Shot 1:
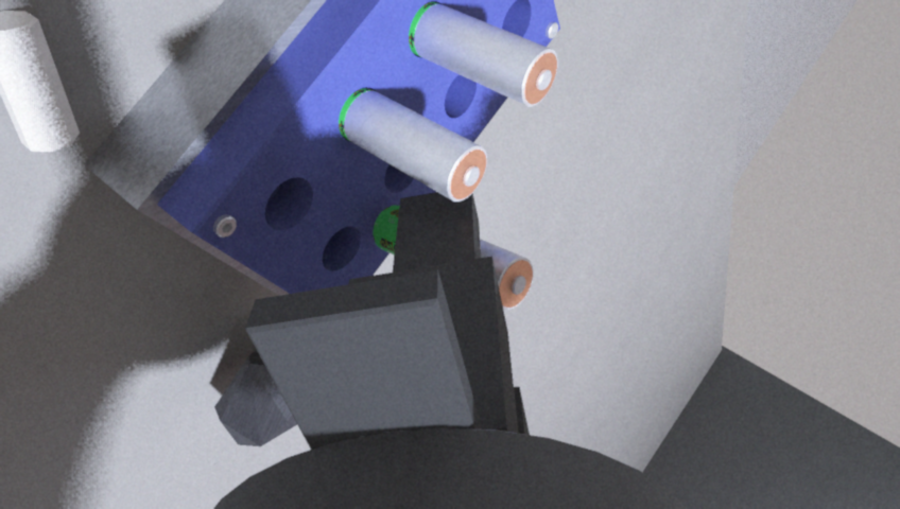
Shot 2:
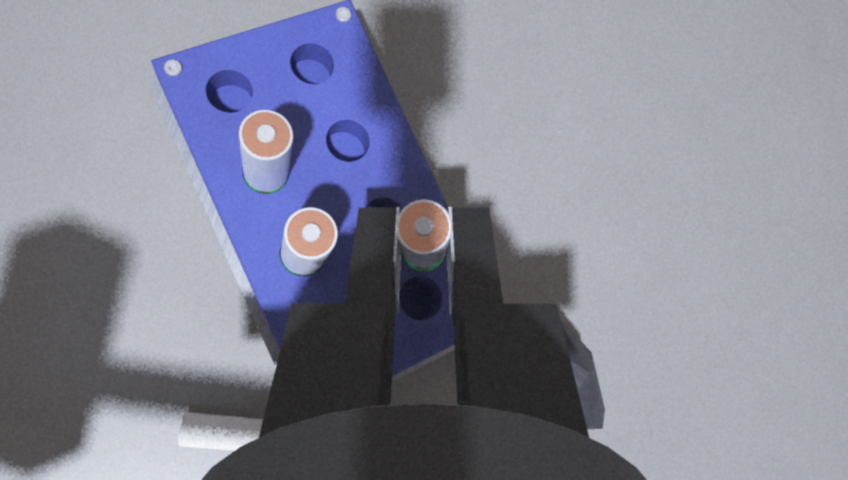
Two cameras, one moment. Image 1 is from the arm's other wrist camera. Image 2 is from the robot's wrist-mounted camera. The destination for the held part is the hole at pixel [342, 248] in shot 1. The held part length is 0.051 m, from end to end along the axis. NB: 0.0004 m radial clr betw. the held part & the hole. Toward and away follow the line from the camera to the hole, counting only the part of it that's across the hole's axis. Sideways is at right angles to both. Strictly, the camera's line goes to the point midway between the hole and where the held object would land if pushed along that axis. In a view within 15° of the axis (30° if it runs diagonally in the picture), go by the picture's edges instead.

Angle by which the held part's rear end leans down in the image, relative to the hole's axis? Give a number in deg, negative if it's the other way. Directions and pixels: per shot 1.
-5
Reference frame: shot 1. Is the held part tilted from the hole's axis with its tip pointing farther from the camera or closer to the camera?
farther
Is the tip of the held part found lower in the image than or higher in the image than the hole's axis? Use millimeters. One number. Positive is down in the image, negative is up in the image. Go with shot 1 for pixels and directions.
-13.4
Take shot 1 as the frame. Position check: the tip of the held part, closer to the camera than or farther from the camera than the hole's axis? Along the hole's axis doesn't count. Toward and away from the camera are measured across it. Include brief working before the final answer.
Shot 1: tip at (390, 227), hole at (342, 248)
Shot 2: tip at (423, 250), hole at (420, 298)
Let g be the gap along the axis, d the offset away from shot 1's camera, and s the offset downward in shot 1
s ≈ -13.4 mm
In shot 1 it looks 8.1 mm out along the axis: 0.81 g + 0.58 d + 0.02 s = 8.1
In shot 2 it looks 5.9 mm out along the axis: 0.25 g + 0.94 d + 0.21 s = 5.9
Solving: g = 4.6 mm, d = 8.1 mm
=> farther
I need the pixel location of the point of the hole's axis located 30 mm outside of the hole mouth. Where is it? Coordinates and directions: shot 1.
(415, 300)
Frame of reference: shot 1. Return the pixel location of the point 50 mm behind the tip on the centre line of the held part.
(516, 284)
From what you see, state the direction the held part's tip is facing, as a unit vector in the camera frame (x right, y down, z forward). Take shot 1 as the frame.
[-0.69, -0.31, 0.65]
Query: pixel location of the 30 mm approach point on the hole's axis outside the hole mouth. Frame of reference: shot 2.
(445, 290)
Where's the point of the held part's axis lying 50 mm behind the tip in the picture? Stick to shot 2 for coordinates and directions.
(423, 226)
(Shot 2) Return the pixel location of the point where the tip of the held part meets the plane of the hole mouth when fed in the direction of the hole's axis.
(420, 252)
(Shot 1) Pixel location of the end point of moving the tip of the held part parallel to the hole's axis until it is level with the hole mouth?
(380, 220)
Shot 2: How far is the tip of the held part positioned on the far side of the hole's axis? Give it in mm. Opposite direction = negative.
6.9
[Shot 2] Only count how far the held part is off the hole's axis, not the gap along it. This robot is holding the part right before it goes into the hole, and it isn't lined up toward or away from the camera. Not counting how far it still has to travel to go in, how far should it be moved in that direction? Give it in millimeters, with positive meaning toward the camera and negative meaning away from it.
+6.9 mm
